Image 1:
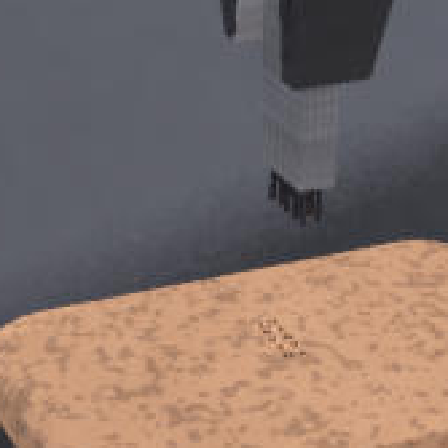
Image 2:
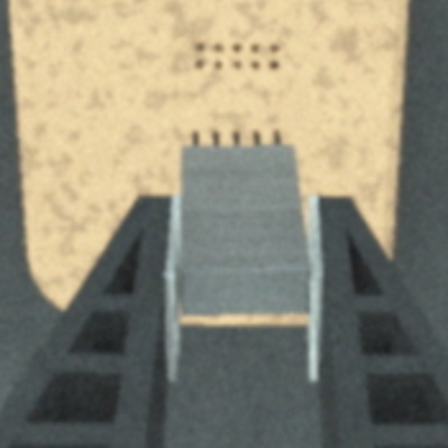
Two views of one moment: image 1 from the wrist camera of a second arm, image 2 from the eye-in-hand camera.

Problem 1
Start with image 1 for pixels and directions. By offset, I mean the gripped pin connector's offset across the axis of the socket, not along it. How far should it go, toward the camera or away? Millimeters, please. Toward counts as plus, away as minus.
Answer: +0.6 mm
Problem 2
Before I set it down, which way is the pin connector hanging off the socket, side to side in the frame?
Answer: Right
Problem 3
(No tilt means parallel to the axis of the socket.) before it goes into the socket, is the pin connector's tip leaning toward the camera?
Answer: yes
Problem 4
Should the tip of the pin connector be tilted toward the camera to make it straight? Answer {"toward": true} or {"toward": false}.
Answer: {"toward": false}
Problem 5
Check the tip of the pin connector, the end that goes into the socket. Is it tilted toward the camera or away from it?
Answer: Toward the camera
